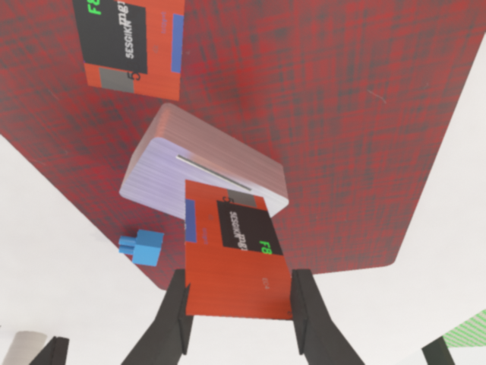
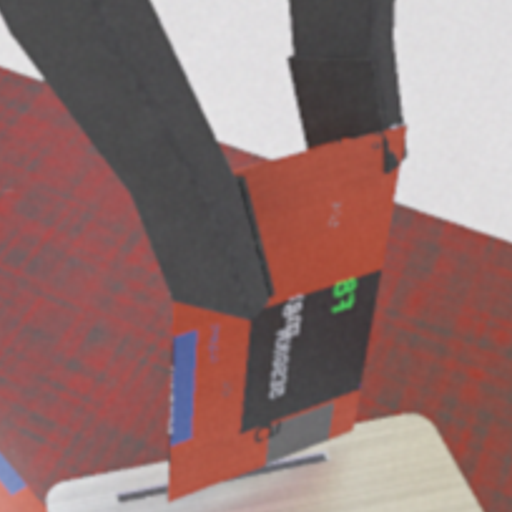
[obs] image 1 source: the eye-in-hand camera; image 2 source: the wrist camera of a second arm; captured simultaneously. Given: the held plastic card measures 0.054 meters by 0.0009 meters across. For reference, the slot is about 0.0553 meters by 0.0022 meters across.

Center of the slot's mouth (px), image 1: (216, 174)
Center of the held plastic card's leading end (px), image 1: (226, 188)
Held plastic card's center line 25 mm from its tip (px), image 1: (231, 215)
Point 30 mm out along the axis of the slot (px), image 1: (215, 212)
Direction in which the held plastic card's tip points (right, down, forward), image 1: [-0.16, -0.60, 0.79]
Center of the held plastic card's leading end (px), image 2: (263, 465)
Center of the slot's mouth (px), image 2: (223, 476)
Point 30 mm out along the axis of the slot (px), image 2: (239, 406)
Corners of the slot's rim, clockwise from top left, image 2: (117, 494), (324, 452), (327, 459), (119, 501)
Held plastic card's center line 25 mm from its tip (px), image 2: (271, 388)
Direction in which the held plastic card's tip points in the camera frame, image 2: [0.04, 0.81, 0.59]
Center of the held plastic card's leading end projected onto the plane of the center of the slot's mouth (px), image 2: (259, 478)
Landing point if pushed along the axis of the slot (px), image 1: (226, 181)

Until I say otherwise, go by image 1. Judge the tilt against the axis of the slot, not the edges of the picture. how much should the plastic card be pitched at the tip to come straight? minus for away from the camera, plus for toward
+10°

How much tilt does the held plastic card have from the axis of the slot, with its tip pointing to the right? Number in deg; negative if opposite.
-7

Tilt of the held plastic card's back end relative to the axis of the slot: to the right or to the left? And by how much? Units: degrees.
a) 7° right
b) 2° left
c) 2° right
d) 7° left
a

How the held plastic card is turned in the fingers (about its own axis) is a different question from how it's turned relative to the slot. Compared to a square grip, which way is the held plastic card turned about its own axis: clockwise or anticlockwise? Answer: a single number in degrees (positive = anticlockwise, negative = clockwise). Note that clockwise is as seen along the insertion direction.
-23

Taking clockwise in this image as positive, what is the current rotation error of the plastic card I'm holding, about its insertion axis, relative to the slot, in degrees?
-12°

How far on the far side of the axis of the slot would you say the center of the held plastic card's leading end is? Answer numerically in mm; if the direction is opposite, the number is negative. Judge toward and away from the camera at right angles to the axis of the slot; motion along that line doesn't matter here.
6.5

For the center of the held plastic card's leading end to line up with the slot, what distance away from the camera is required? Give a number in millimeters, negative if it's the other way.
-6.5
